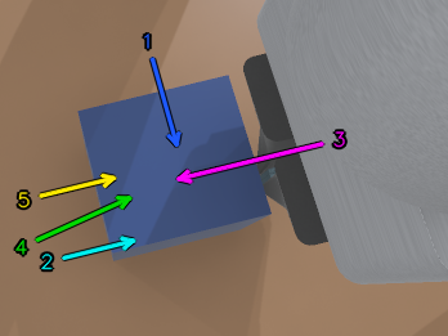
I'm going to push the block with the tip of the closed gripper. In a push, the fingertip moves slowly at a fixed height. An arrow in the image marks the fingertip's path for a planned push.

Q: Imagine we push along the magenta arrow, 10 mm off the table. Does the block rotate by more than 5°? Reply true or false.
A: false
